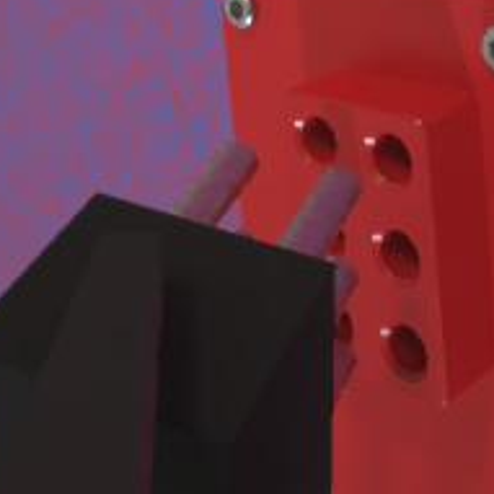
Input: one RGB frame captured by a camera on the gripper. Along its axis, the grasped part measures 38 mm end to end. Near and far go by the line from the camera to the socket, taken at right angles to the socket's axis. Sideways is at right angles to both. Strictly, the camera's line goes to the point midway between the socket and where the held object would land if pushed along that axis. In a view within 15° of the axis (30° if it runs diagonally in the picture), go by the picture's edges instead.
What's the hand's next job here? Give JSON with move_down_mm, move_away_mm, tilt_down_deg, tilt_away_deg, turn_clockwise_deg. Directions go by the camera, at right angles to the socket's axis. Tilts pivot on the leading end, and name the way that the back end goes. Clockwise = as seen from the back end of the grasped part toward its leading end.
{"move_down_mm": 2.3, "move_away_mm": 4.7, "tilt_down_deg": -21, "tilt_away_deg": 9, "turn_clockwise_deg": -14}

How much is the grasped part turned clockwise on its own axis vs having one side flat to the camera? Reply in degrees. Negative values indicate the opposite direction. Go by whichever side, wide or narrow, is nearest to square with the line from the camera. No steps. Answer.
-24.7

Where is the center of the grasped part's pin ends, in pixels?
(289, 259)

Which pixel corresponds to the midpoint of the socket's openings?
(358, 244)

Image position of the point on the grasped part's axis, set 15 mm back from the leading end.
(228, 355)

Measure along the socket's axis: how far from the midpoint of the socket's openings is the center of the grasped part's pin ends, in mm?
13.9 mm

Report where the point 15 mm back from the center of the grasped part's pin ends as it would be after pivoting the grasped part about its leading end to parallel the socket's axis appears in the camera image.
(186, 315)

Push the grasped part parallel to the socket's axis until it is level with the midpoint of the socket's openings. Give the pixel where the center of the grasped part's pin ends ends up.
(371, 214)
